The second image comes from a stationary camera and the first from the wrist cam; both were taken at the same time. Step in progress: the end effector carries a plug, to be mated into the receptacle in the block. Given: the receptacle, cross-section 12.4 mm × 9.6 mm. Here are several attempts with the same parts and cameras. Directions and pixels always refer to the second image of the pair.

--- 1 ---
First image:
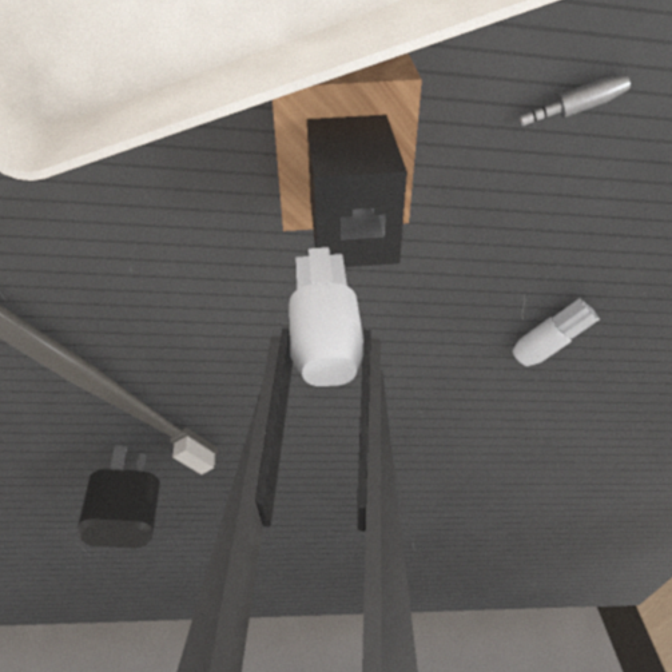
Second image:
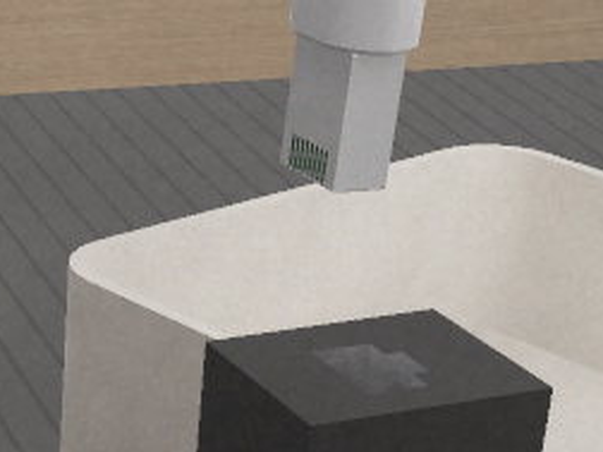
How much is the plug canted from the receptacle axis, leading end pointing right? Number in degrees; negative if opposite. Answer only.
-2
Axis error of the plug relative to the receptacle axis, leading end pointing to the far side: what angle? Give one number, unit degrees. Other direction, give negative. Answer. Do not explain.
-2
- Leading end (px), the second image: (331, 176)
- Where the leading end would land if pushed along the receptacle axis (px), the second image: (315, 324)

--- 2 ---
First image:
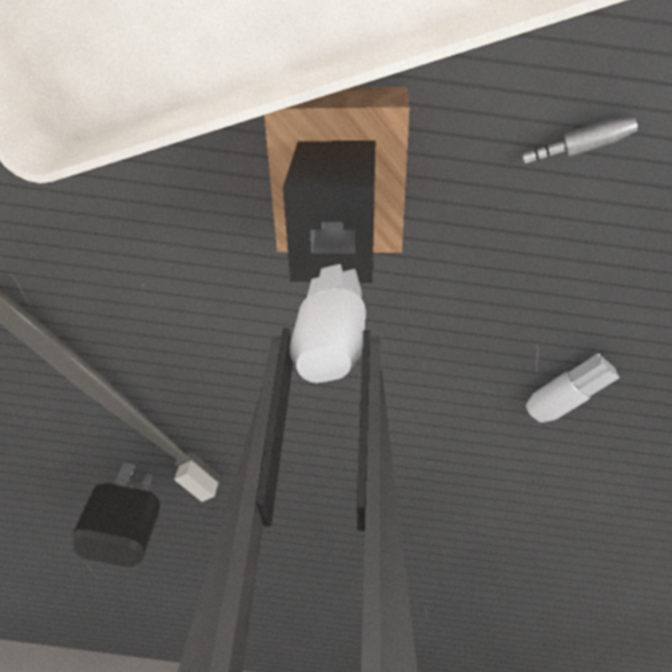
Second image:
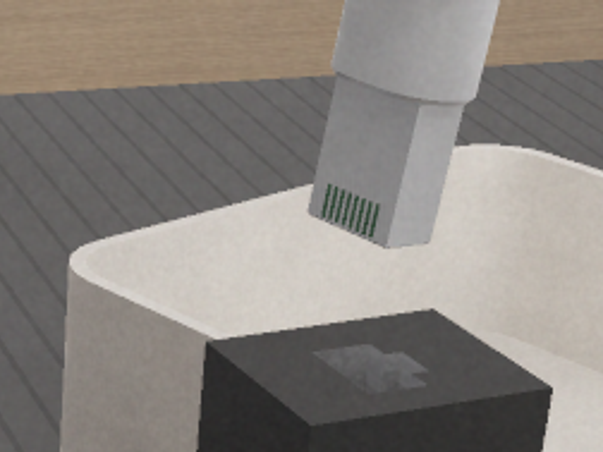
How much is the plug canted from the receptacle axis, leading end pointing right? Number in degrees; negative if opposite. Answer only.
-6
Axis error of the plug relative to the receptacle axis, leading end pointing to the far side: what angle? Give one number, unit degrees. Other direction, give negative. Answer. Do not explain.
-4
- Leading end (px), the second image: (367, 229)
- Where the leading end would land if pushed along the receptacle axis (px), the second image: (349, 379)

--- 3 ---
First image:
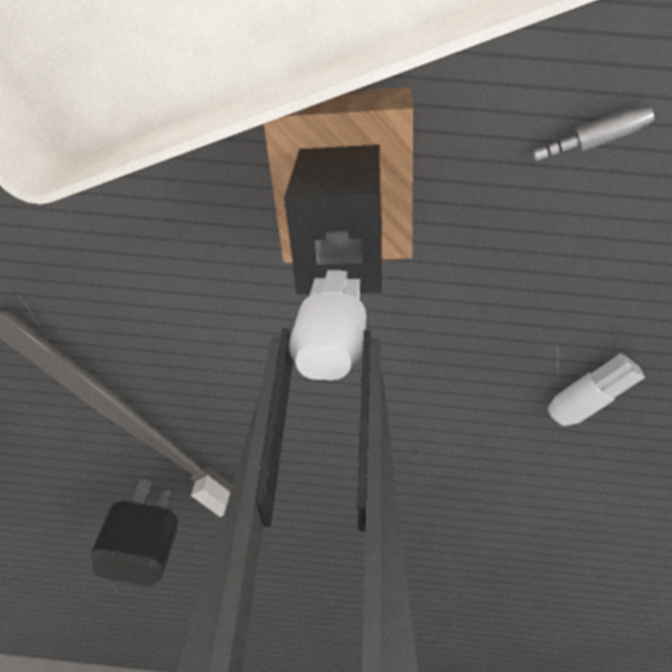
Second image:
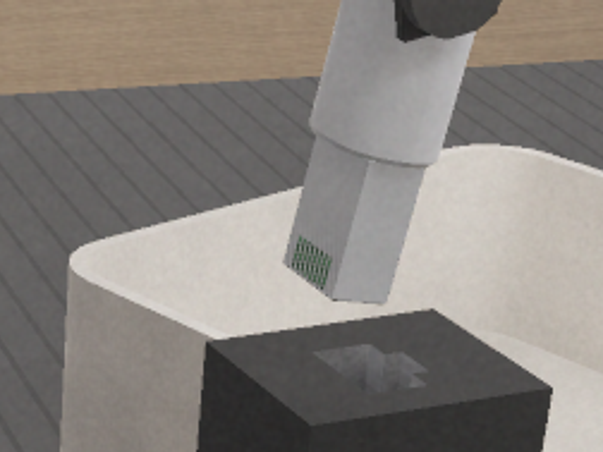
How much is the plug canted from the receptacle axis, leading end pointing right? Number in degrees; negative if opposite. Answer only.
-9
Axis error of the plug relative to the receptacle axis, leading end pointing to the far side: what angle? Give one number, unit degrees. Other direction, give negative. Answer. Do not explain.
-6
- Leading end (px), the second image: (333, 284)
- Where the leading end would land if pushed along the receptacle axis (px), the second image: (323, 374)

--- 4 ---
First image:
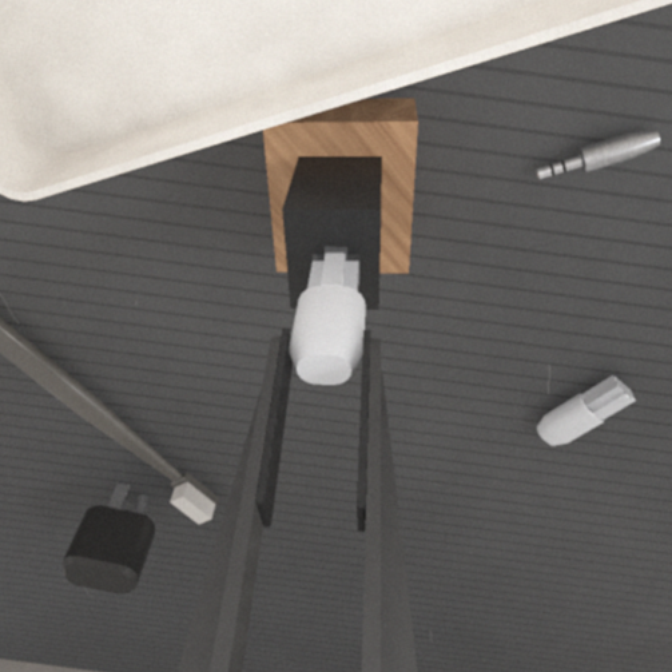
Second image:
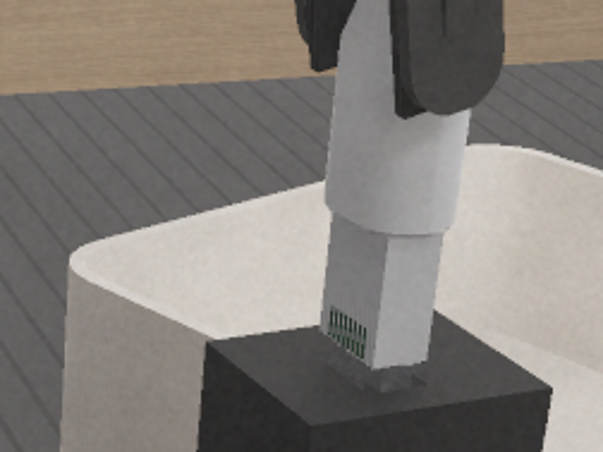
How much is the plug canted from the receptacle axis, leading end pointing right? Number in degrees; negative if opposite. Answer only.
0
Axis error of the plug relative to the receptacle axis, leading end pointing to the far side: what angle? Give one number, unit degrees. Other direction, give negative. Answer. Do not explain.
0
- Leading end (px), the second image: (371, 347)
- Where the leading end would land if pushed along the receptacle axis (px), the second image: (369, 368)
